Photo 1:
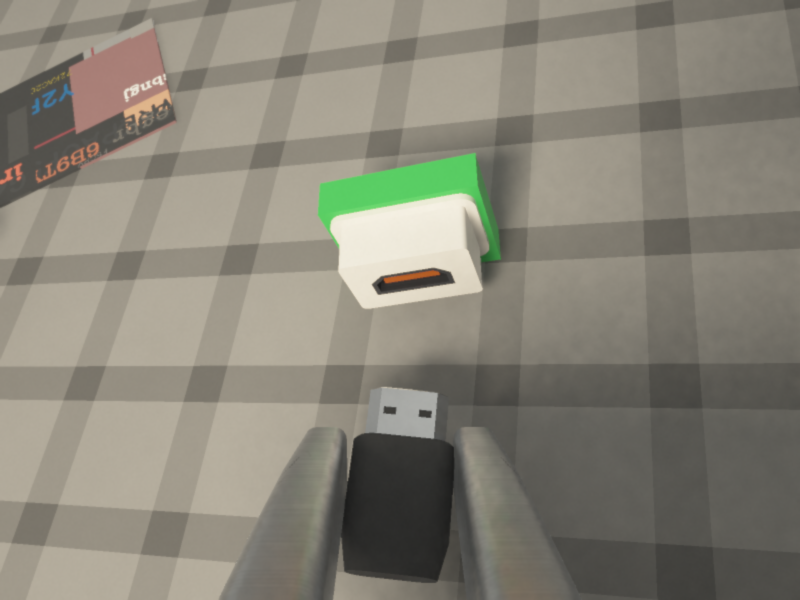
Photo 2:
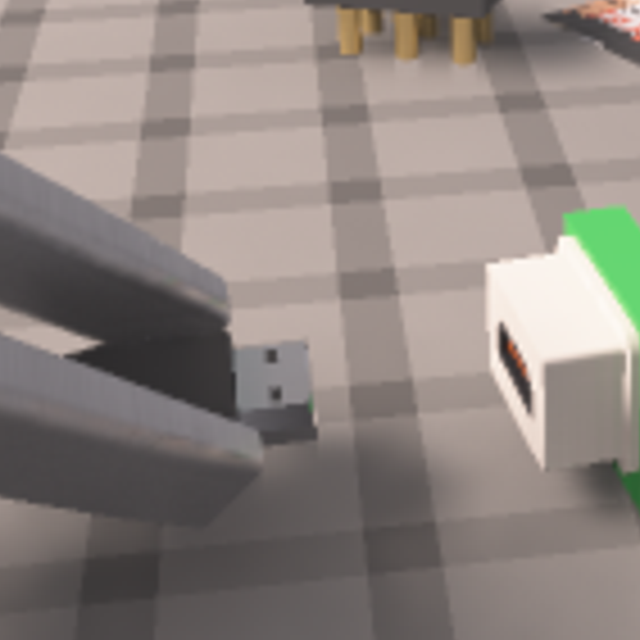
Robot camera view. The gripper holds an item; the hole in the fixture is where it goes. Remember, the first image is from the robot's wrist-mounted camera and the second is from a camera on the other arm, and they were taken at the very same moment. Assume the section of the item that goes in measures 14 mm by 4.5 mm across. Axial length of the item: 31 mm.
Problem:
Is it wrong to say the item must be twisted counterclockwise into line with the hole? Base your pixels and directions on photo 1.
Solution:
No
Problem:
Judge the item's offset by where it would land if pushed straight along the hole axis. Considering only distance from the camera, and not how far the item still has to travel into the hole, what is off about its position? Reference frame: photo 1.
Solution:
It is too close to the camera
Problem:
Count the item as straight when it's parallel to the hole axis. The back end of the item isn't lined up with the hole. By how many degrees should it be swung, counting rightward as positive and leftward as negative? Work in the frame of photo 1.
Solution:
+6.1°
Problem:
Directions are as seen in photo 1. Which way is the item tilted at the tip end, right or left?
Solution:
Right
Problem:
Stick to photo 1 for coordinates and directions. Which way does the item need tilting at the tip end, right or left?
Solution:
Left
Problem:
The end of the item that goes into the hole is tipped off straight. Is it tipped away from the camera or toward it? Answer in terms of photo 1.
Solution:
toward
